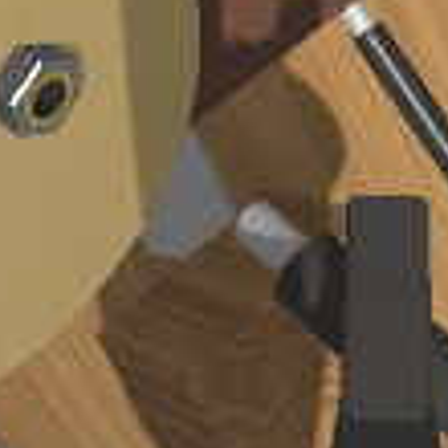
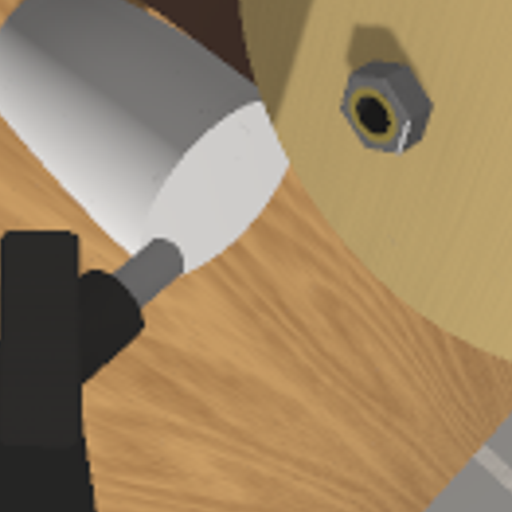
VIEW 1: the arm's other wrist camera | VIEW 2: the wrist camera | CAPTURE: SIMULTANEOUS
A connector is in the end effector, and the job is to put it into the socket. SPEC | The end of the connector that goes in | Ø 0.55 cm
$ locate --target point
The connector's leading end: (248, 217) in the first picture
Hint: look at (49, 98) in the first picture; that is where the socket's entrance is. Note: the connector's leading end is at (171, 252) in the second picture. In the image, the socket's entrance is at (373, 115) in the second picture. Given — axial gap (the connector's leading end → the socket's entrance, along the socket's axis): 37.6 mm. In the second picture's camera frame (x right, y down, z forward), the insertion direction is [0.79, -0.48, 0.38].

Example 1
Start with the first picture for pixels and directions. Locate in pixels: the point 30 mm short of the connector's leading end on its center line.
(423, 372)
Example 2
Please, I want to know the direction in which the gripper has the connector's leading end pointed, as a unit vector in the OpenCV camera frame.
[-0.67, -0.58, 0.46]
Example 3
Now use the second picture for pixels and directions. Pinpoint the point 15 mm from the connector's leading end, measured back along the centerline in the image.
(90, 322)
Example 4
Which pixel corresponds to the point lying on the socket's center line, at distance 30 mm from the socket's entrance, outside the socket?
(220, 211)
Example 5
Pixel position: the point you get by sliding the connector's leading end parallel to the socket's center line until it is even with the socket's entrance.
(366, 129)
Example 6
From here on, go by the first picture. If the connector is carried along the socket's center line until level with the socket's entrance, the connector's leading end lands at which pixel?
(47, 80)
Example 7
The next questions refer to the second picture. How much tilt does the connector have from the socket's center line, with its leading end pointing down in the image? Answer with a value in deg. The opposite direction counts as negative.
-7
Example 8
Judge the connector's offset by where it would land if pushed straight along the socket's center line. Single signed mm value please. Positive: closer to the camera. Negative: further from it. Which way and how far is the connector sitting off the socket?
-2.9
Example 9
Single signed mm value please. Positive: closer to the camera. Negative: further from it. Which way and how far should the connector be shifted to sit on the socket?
2.9
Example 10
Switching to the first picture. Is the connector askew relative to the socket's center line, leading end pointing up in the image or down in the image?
up
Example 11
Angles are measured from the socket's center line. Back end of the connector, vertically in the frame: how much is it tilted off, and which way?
6°, down
